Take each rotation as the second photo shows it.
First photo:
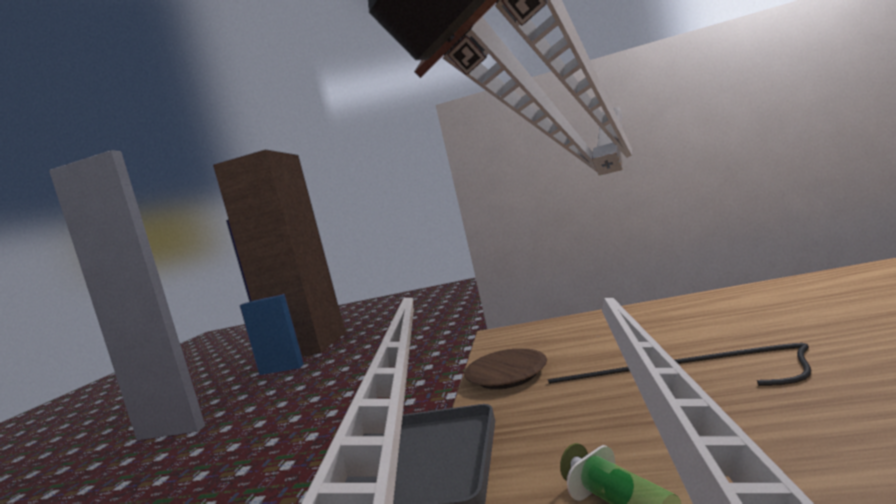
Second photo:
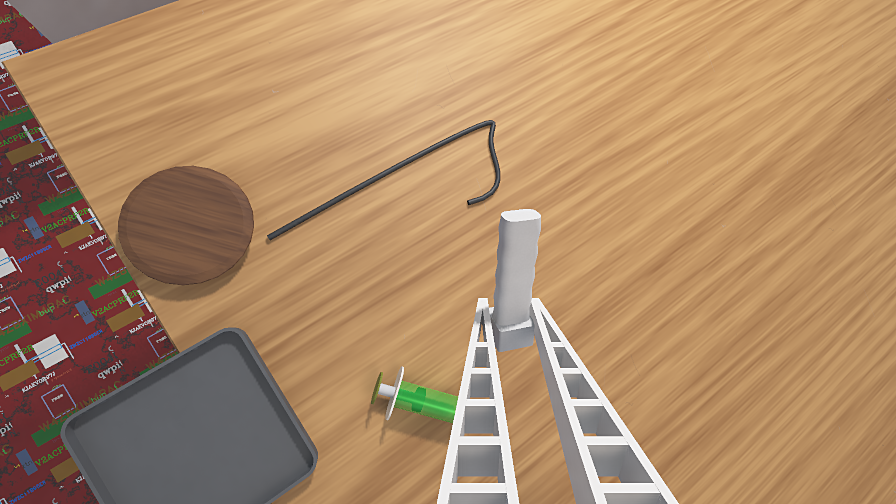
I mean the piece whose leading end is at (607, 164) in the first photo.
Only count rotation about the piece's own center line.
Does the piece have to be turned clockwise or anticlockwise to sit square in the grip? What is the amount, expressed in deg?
Clockwise, 16 deg
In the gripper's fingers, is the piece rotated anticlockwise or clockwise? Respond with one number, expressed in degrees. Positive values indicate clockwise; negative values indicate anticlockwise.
-16
